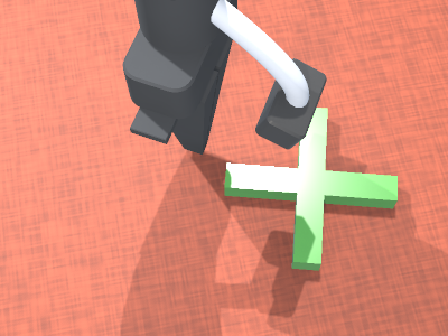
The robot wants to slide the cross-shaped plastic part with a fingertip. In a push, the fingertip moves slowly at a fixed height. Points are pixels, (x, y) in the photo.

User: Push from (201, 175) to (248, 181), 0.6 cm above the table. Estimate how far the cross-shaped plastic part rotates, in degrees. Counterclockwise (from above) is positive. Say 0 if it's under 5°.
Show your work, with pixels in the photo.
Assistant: In the photo, it goes mostly right.
The center of mass is at (310, 185).
The push's line passes through the center of mass.
Pushing right, through the center of mass, slides it with almost no turn.
Answer: 0
